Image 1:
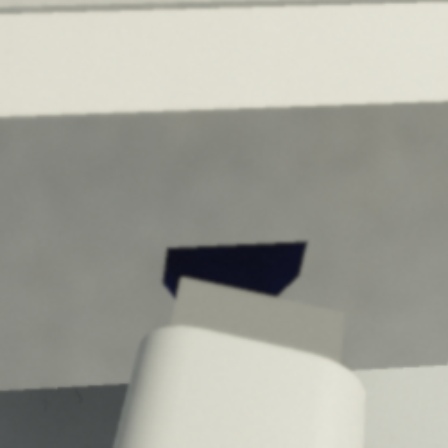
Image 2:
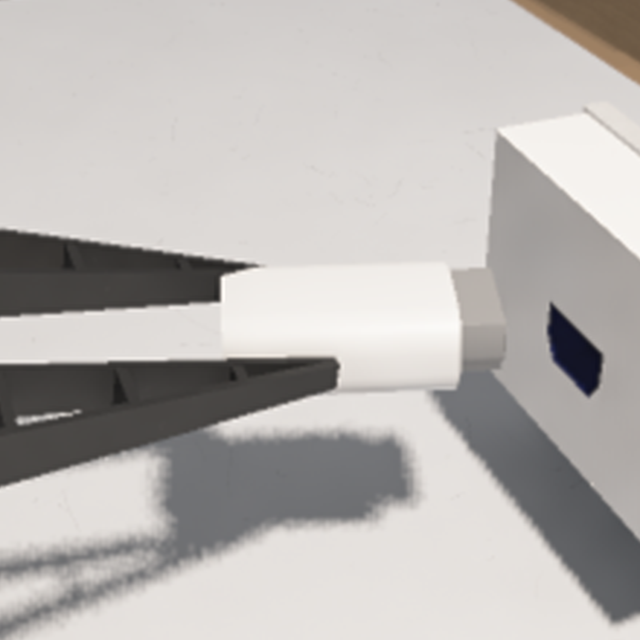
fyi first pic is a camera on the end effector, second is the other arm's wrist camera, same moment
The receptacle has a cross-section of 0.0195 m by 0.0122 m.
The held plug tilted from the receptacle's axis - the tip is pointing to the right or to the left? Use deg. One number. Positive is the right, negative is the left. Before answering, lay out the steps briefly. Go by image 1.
Tip at (255, 324)
10 mm back along its center line: (245, 395)
If it were straight, that would be at (276, 397)
The difference has a component of 29.7 px to the left
At about 8.92 px/mm, that's 29.7 / 8.92 = 3.3 mm
Its back end leans asin(3.3 / 10) = 19° that way, so its tip points to the right
Answer: 19

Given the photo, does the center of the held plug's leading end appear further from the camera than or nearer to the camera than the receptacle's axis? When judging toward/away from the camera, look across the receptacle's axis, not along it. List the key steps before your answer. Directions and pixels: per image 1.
Image 1: tip at (255, 324), receptacle at (232, 274)
Image 2: tip at (497, 322), receptacle at (573, 353)
Let g be the gap along the axis, d the offset away from image 1's camera, and s the offset to the right in image 1
s ≈ 1.2 mm
In image 1 it looks 6.3 mm out along the axis: 0.79 g + 0.62 d = 6.3
In image 2 it looks -9.0 mm across the axis (down is positive): 0.92 d + 0.39 s = -9.0
Solving: g = 16.1 mm, d = -10.3 mm
Answer: nearer

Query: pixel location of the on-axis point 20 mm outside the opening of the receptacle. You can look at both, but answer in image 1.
(267, 402)

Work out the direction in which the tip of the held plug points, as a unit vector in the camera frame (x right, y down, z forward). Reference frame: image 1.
[0.26, -0.57, 0.77]

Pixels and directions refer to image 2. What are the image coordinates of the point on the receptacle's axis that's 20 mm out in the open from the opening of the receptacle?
(480, 378)

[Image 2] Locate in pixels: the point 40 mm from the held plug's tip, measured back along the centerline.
(272, 331)

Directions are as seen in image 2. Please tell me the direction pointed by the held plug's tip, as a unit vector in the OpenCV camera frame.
[0.98, -0.04, 0.21]

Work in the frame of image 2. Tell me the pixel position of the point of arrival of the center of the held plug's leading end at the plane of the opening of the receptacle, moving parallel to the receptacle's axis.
(573, 303)

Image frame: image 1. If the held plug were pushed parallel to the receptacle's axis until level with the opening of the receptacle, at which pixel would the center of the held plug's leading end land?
(226, 223)
